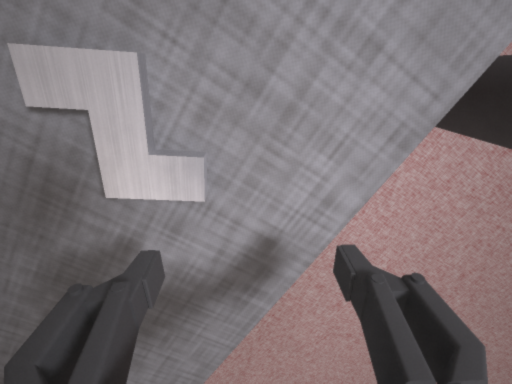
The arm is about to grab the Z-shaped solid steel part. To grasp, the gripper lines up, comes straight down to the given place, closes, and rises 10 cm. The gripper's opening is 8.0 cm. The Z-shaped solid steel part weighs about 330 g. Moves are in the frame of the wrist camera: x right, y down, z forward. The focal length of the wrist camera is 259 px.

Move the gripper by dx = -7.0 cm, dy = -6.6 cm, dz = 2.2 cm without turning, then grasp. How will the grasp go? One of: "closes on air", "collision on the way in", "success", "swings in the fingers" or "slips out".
success

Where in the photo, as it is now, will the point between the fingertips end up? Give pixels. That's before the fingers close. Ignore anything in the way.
[123, 130]

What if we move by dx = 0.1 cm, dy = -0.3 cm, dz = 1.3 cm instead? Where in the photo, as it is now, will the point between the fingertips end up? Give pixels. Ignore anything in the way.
[251, 248]

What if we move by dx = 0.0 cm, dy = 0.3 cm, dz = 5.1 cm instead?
[251, 245]

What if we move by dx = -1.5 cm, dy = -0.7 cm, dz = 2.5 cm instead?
[224, 236]

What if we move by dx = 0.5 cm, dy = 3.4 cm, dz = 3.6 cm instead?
[259, 302]
